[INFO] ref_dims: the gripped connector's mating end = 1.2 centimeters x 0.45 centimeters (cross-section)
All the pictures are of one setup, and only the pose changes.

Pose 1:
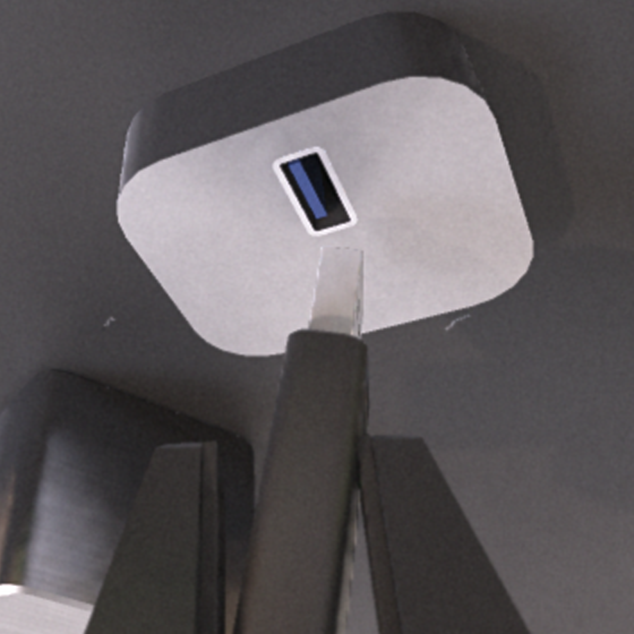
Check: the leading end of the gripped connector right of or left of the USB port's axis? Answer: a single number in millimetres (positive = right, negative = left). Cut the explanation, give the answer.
2
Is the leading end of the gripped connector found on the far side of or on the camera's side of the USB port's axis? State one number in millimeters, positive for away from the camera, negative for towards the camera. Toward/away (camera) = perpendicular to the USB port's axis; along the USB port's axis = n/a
6
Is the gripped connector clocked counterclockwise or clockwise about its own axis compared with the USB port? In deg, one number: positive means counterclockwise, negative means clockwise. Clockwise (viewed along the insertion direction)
-17
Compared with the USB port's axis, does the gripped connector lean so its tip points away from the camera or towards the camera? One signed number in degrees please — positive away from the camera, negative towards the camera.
-5
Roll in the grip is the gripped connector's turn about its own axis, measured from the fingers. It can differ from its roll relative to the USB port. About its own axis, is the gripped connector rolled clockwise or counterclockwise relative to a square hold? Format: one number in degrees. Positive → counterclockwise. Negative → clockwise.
1
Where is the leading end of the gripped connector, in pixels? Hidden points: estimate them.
(343, 278)
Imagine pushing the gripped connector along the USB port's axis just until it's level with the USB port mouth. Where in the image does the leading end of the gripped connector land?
(335, 225)

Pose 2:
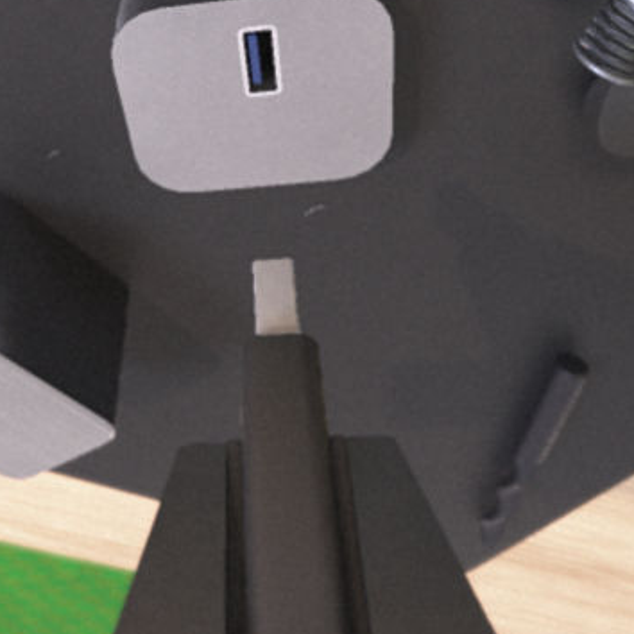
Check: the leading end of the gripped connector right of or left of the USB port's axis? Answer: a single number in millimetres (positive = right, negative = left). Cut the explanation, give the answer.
0
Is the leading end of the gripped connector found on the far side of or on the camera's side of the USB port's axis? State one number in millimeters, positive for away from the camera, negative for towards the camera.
0
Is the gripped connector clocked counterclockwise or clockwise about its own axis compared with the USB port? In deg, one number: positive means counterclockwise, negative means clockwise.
0
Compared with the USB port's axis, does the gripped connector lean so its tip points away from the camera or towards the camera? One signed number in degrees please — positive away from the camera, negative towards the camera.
0
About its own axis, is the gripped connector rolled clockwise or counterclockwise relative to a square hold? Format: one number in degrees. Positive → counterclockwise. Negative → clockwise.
0
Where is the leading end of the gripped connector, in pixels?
(276, 292)
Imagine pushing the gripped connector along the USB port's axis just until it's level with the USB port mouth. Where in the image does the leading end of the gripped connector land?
(260, 62)

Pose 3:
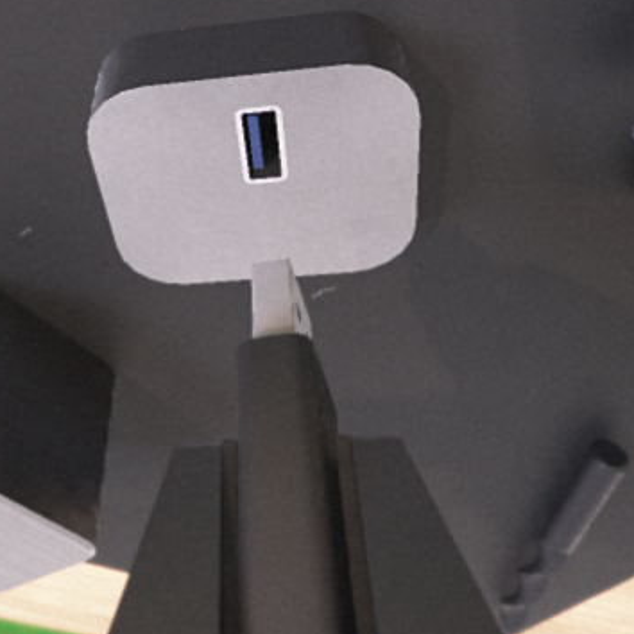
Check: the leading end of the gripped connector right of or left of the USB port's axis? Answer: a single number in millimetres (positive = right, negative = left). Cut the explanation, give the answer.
1
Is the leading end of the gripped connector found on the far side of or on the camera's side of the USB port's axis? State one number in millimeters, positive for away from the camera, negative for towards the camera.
2
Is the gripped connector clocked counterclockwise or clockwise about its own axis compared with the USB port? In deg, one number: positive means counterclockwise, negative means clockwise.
9
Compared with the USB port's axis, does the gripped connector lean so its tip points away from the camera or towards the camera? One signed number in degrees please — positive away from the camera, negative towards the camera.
0
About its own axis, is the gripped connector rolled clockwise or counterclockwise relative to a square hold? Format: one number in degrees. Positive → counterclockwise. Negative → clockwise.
9
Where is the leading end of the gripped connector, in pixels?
(281, 292)
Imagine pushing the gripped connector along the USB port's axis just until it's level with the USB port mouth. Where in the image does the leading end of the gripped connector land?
(271, 159)

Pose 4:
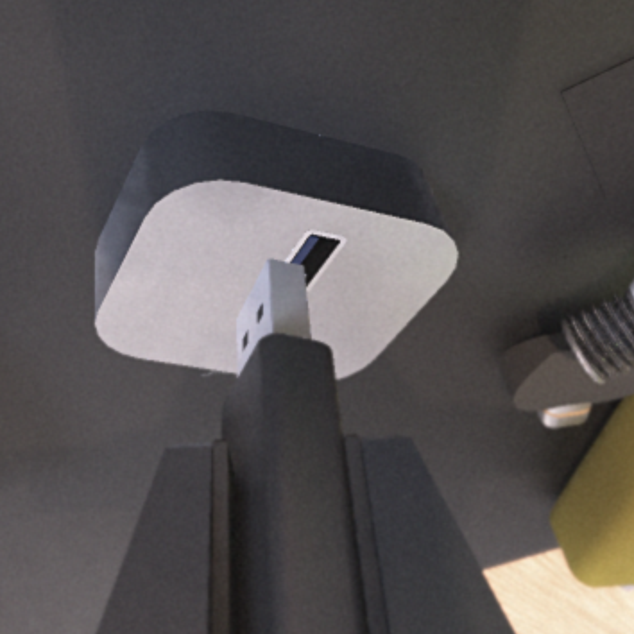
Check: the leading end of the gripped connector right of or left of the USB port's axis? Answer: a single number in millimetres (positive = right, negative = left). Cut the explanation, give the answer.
-5
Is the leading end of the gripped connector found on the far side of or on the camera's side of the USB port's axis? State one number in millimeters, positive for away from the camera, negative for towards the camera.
-11
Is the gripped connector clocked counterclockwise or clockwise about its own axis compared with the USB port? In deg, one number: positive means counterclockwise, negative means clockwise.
5
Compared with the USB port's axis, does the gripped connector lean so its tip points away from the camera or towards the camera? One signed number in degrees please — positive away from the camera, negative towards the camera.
4
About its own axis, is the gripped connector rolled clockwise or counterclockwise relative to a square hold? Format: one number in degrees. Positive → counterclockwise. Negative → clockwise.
-24
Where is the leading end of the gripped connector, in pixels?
(269, 292)
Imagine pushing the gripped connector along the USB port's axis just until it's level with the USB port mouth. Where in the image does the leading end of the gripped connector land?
(255, 219)

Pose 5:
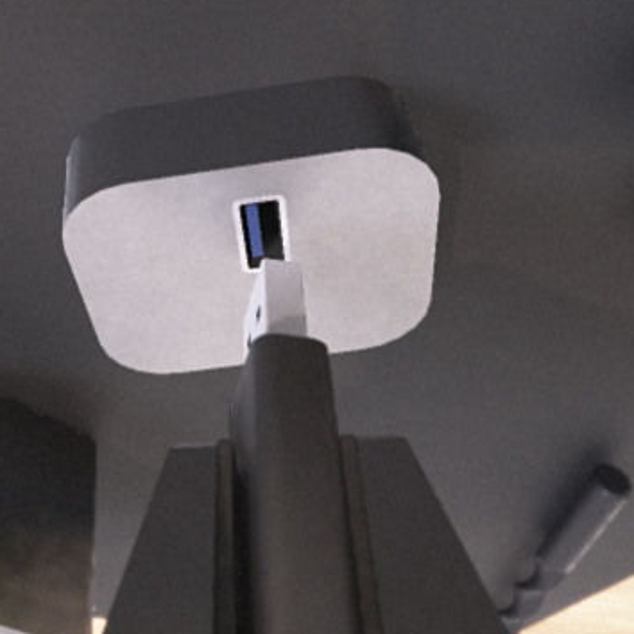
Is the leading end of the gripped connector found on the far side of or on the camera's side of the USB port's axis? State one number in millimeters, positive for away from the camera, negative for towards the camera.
2
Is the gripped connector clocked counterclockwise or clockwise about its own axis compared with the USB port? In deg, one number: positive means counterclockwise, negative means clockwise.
-17
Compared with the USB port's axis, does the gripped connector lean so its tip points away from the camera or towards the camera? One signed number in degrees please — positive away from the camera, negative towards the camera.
3
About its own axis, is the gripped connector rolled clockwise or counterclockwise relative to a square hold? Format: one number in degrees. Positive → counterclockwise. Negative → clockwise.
-17
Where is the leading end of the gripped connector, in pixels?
(270, 292)
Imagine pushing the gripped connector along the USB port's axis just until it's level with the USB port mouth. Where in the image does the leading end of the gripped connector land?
(263, 248)

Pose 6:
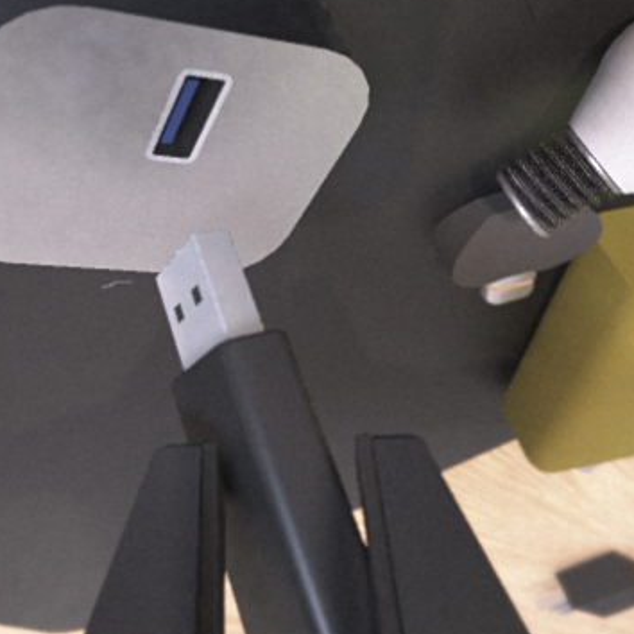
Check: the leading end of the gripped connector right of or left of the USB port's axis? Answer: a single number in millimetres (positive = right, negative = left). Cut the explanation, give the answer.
-4
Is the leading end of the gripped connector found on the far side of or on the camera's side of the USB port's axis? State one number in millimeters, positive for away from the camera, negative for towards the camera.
9
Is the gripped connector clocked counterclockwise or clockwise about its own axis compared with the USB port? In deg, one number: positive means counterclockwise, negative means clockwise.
3
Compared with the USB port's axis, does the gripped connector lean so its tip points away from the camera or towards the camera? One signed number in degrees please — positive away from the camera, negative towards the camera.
-19
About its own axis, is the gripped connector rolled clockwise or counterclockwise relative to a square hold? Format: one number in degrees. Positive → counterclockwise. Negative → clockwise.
-31
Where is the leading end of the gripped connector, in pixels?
(190, 253)
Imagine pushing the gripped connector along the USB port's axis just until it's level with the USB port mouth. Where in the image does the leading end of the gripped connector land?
(171, 178)

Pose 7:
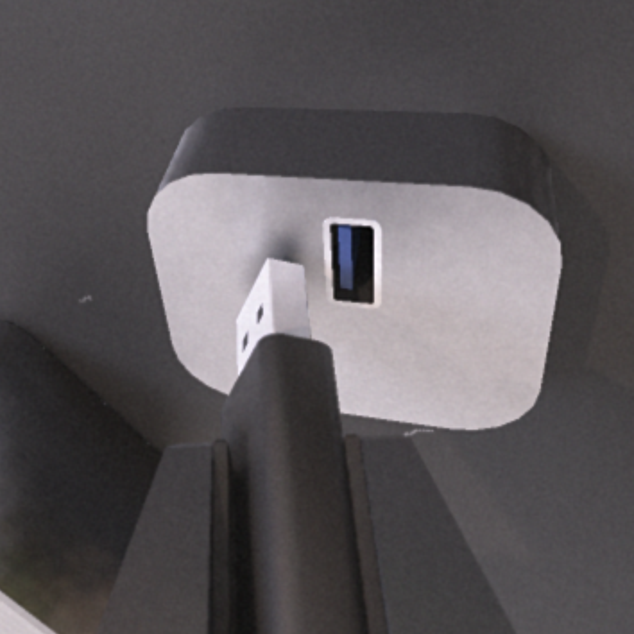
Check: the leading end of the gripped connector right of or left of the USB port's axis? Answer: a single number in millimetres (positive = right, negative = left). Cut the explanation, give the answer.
-9
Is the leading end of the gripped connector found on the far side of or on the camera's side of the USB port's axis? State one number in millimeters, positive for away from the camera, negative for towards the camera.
6
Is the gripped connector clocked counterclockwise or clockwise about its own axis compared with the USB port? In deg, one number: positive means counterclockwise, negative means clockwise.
-24
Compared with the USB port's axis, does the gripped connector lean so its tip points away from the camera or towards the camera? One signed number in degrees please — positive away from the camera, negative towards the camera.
-2
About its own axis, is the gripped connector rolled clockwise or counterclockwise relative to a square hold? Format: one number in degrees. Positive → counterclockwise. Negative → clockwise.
-24
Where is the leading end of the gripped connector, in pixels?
(269, 292)
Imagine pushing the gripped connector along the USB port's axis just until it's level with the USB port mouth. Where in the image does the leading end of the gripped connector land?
(272, 280)

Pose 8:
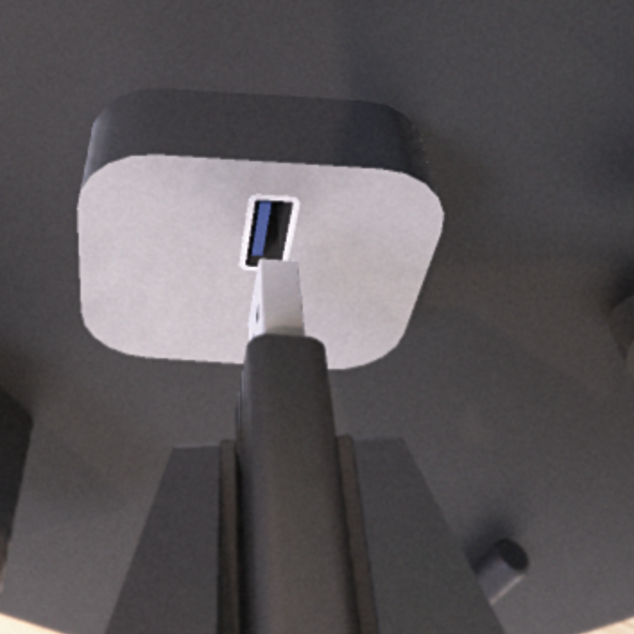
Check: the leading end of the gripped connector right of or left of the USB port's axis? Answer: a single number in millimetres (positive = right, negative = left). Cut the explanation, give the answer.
0
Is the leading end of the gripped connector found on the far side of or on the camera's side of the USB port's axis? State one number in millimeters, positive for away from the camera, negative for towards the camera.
0
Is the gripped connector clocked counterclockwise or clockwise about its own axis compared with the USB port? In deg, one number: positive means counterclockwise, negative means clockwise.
0
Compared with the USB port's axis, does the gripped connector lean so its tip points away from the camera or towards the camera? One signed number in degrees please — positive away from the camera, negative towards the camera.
0
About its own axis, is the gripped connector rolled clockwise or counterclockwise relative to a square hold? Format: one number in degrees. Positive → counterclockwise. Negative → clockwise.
-12
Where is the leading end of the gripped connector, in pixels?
(272, 292)
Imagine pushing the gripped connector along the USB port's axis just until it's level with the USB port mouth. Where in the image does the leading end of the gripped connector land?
(268, 235)
